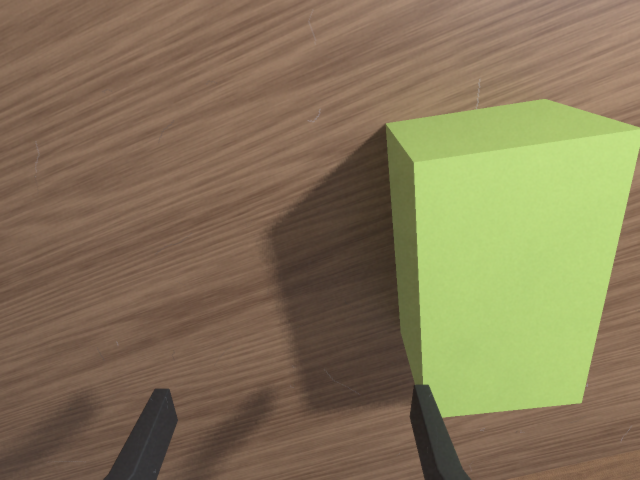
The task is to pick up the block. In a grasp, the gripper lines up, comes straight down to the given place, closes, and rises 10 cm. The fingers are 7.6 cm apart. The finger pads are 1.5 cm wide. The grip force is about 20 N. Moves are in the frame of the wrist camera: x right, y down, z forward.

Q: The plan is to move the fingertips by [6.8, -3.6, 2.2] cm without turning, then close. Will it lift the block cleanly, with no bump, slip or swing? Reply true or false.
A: true

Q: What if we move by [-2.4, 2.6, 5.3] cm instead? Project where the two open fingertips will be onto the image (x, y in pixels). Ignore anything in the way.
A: [164, 412] and [331, 410]

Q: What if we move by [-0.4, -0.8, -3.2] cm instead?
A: [106, 428] and [424, 424]
